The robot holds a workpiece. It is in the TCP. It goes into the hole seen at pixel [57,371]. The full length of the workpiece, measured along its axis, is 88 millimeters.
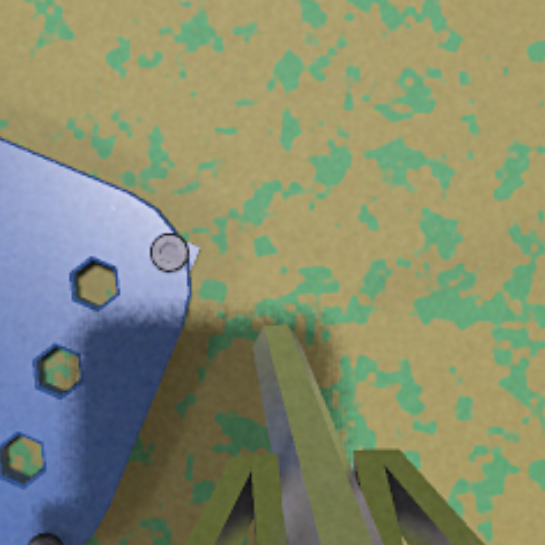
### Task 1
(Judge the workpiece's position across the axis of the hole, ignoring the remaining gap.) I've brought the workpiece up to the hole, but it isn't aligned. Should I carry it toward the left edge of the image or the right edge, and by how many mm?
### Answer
The left edge, 29.2 mm
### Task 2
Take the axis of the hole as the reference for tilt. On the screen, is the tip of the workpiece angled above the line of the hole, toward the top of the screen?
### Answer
Yes
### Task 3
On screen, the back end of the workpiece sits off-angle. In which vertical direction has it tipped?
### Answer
Down
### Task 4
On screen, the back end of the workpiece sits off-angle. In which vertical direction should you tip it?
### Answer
Up
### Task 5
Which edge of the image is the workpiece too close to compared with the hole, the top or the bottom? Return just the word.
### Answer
top
